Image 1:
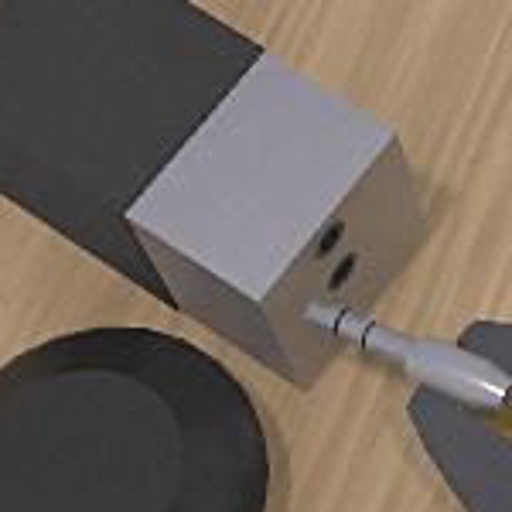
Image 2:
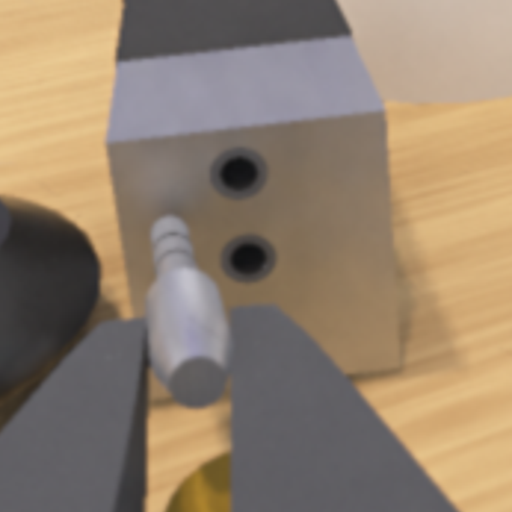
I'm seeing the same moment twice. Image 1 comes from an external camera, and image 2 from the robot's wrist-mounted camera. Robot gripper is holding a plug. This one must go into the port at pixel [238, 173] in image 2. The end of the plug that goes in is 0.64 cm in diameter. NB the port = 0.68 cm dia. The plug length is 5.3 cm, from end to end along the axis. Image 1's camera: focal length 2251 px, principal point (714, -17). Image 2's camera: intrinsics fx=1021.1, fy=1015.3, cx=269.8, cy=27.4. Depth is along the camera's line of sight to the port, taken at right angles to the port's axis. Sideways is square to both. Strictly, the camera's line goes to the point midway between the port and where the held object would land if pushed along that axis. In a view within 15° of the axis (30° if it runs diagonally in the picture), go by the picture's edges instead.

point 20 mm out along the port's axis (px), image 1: (401, 285)
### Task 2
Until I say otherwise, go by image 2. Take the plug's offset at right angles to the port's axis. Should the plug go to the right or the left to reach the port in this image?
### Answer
The right
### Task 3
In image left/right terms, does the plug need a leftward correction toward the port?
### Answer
No
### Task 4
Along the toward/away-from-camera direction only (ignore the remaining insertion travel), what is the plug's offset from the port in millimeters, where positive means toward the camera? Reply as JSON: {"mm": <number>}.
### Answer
{"mm": -8.8}
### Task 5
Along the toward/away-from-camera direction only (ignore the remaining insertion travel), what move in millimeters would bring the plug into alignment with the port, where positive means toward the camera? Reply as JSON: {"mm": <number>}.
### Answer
{"mm": 8.8}
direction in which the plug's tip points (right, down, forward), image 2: [-0.16, -0.15, 0.97]
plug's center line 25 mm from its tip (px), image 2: (180, 290)
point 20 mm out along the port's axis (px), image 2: (246, 233)
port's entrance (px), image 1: (329, 239)
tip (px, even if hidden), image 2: (169, 232)
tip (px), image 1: (310, 307)
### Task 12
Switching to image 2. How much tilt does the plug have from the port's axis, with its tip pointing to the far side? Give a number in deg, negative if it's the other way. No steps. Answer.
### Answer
10
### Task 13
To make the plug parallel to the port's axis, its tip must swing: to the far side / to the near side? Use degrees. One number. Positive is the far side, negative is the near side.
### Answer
-10
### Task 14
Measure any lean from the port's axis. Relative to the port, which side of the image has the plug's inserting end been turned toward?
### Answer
Left
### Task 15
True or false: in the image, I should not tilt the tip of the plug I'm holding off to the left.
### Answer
True
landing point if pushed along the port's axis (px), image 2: (169, 222)
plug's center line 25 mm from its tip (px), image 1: (401, 348)
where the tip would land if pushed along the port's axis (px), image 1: (298, 300)
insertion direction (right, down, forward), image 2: [-0.09, -0.33, 0.94]
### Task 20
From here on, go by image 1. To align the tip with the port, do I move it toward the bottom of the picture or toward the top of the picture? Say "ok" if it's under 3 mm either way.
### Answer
up
